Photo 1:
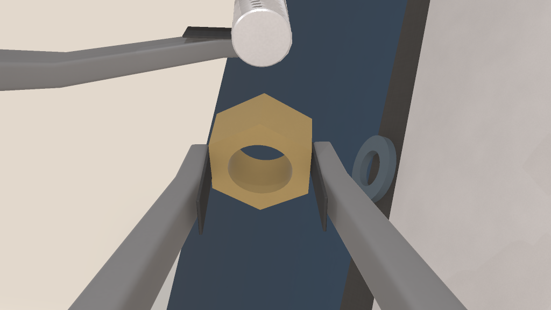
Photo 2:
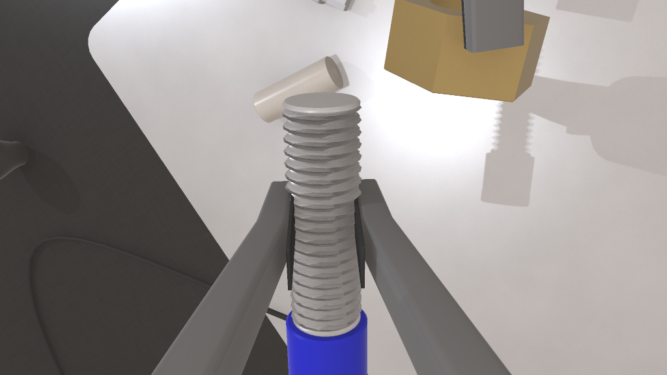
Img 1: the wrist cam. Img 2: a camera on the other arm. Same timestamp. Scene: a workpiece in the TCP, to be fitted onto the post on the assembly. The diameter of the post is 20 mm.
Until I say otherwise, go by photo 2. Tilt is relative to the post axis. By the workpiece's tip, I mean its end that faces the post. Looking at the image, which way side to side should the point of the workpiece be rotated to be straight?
Right

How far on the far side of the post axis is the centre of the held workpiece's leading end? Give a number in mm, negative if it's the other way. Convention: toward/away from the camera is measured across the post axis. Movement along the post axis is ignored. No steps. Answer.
4.9

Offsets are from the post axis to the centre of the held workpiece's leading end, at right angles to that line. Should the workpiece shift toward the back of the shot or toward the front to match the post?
Toward the front

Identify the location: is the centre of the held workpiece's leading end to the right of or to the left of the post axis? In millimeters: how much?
Right, 33.3 mm

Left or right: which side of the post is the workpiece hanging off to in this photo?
right

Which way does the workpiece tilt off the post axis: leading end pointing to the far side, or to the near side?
Far side

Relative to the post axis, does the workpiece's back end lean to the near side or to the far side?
Near side
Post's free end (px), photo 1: [261, 39]
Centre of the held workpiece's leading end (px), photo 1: [264, 137]
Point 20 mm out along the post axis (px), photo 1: [262, 63]
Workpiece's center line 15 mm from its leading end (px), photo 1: [260, 166]
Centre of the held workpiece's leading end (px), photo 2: [457, 78]
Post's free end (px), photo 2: [321, 99]
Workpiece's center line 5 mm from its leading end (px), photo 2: [462, 58]
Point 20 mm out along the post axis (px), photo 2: [319, 15]
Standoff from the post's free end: 4.4 mm
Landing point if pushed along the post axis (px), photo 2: [456, 95]
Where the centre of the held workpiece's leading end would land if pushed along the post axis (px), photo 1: [264, 131]
